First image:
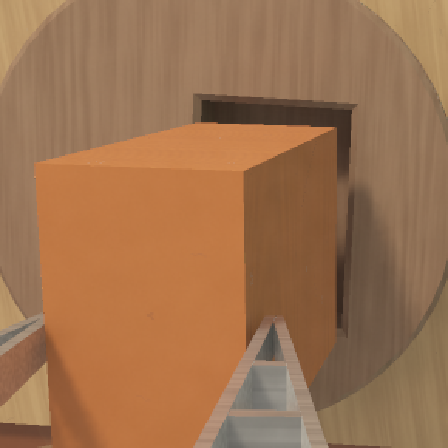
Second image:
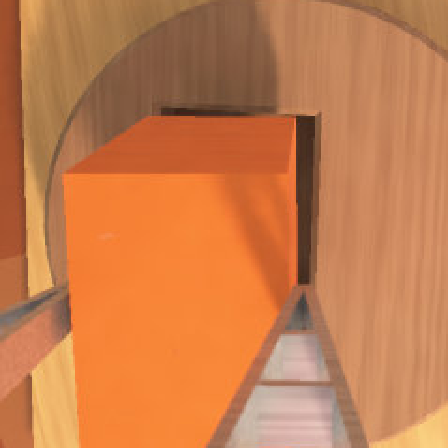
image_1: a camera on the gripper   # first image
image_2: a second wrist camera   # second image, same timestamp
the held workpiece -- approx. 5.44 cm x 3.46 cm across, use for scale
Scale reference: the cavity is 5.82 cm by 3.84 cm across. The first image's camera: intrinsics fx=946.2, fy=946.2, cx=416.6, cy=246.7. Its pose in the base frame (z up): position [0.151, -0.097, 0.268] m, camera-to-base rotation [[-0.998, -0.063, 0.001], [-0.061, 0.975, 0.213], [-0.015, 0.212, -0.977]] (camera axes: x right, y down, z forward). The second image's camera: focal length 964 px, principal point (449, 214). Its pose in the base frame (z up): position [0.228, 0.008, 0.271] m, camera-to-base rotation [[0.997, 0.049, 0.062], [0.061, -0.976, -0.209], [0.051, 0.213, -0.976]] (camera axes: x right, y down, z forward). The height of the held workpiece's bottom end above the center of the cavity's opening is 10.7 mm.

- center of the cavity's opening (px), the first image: (272, 218)
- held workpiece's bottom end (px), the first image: (267, 234)
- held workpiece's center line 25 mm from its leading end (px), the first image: (239, 256)
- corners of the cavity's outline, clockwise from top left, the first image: (199, 100), (351, 110), (341, 330), (197, 321)
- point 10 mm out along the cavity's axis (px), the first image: (265, 225)
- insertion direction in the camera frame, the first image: [0.01, -0.21, 0.98]
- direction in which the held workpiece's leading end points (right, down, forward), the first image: [0.10, -0.21, 0.97]
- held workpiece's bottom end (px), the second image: (225, 226)
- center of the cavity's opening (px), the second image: (235, 225)
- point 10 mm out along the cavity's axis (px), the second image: (228, 234)
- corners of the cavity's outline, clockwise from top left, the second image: (159, 107), (314, 116), (307, 335), (159, 329)
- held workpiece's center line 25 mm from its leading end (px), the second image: (215, 252)
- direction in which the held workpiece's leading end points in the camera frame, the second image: [-0.14, -0.21, 0.97]
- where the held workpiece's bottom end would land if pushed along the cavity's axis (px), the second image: (232, 217)
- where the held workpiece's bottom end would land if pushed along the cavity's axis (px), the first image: (274, 226)
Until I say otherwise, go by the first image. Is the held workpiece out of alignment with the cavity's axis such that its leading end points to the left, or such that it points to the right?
right
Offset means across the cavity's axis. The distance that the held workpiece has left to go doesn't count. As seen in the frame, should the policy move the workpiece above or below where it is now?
Above
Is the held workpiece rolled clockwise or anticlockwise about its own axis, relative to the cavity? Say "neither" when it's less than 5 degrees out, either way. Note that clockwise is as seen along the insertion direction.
neither
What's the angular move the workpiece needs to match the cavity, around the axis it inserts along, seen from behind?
2 degrees clockwise
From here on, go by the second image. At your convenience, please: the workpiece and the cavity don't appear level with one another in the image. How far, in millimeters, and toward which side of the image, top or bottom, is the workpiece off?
Toward the top, 2 mm
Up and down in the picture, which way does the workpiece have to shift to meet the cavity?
Down
